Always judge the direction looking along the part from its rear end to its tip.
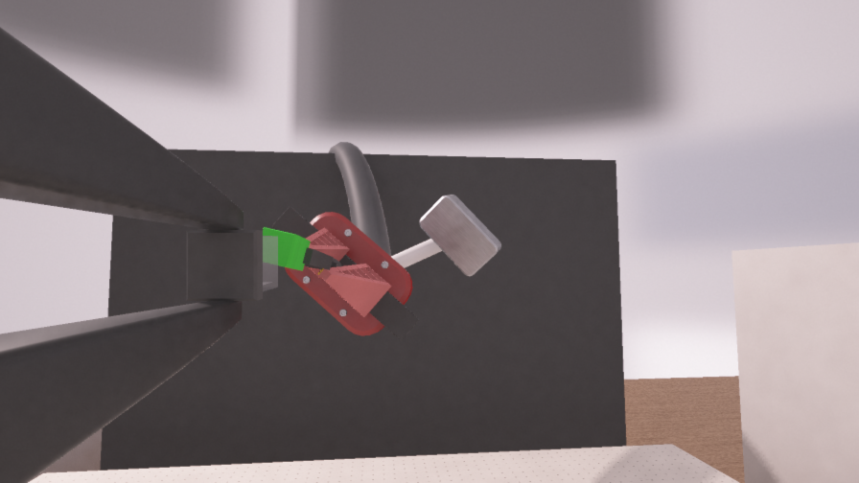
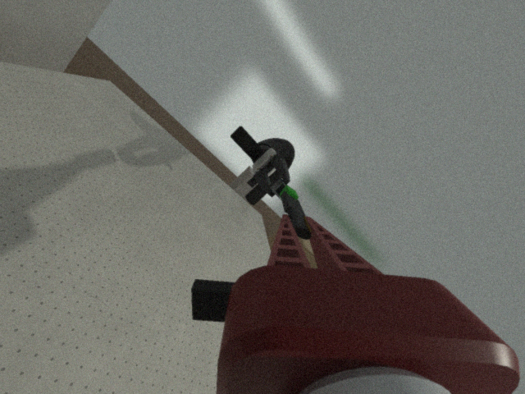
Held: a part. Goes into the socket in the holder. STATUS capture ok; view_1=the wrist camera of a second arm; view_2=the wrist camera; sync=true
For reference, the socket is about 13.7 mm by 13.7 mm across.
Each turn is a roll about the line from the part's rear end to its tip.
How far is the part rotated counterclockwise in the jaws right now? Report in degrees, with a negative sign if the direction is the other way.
-28
